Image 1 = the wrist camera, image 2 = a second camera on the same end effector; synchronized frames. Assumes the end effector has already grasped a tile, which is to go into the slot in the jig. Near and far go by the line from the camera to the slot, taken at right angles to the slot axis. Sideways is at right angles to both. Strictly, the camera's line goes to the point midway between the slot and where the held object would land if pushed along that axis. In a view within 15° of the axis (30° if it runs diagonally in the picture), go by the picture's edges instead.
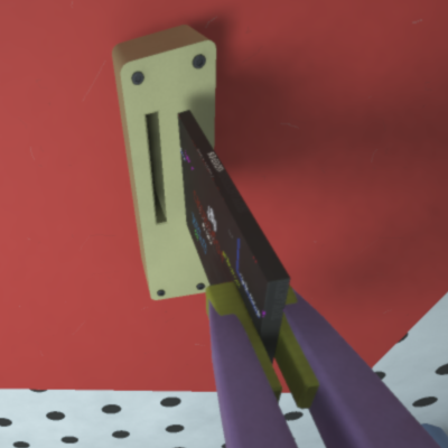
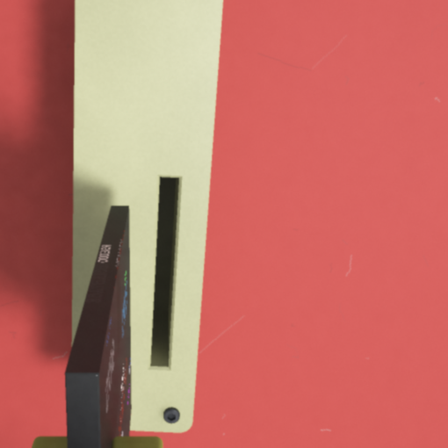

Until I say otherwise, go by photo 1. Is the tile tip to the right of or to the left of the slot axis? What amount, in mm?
right, 10.0 mm
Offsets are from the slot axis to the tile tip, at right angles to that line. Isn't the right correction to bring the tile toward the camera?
No
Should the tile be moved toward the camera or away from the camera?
away from the camera
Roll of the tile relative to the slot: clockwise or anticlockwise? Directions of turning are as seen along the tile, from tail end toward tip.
anticlockwise
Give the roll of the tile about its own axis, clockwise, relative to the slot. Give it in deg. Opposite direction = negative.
-3
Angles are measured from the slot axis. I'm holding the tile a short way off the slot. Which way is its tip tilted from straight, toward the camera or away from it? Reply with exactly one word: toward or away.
toward
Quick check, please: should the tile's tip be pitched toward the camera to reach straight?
No
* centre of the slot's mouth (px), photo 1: (157, 174)
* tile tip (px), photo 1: (187, 173)
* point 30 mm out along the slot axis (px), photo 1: (174, 215)
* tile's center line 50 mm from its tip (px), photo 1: (232, 271)
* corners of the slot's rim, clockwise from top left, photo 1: (145, 115), (158, 111), (167, 222), (156, 224)
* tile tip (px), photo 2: (121, 310)
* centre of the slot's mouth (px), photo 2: (164, 277)
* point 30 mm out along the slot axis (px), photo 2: (163, 342)
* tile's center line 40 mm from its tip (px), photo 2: (108, 405)
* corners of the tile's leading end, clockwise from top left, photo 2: (111, 205), (129, 205), (131, 408), (114, 408)
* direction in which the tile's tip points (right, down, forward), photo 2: [0.00, -0.23, 0.97]
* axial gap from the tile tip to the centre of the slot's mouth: 10.7 mm
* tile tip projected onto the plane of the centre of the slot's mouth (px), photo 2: (124, 289)
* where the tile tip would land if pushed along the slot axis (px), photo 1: (180, 161)
